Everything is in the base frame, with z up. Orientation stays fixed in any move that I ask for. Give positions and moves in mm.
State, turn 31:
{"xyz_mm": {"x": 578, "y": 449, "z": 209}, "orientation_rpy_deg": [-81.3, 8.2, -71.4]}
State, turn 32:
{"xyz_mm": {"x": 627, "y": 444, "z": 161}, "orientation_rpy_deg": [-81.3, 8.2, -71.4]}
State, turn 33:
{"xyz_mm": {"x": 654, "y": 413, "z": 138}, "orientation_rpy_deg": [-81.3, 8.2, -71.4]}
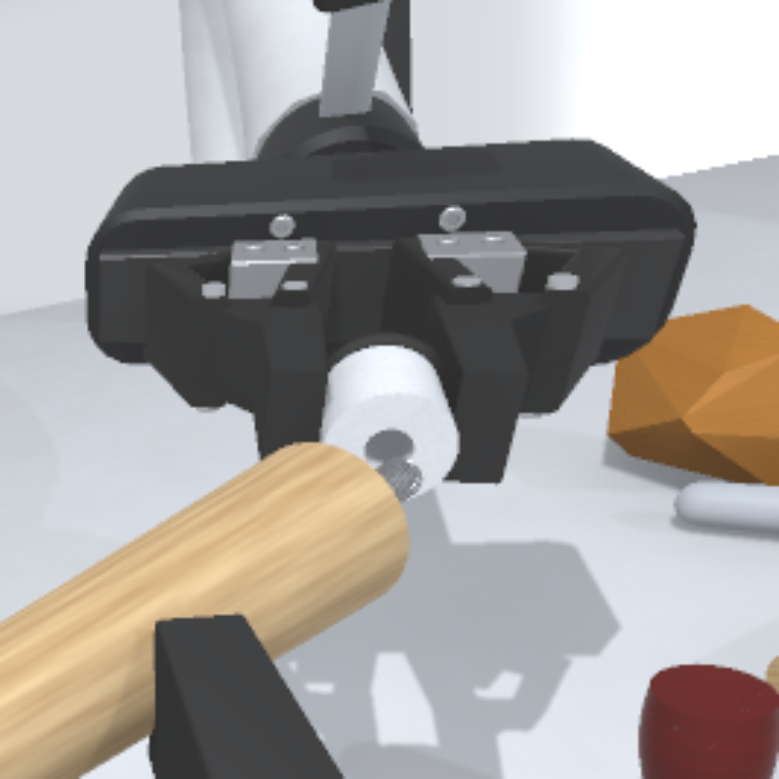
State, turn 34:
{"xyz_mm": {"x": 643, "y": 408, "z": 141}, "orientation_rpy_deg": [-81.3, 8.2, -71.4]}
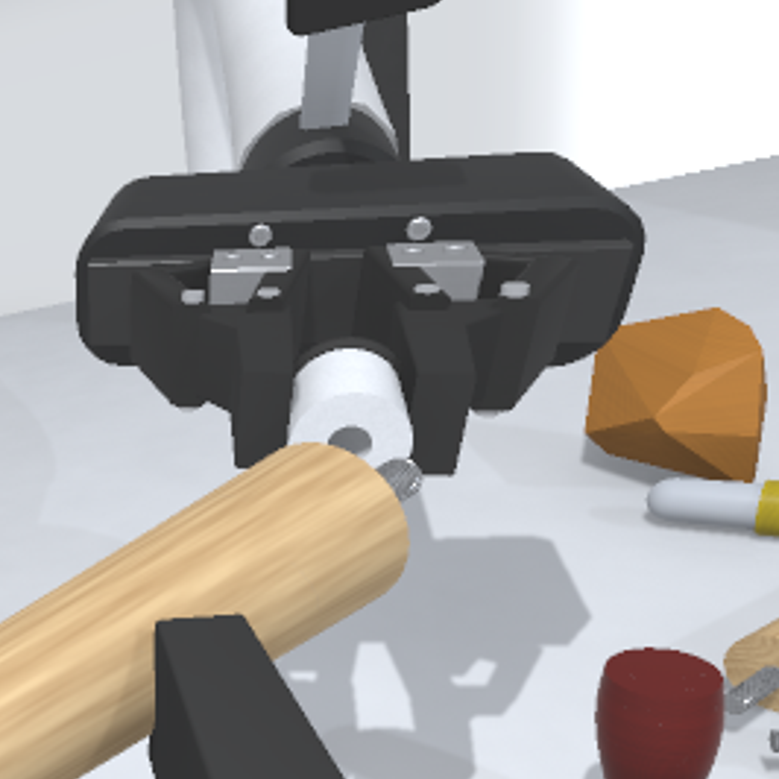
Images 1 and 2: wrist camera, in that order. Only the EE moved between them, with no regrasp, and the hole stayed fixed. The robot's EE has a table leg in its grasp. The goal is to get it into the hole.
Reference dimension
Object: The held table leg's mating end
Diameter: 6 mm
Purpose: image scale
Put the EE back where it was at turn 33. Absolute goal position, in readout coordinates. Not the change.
{"x": 654, "y": 413, "z": 138}
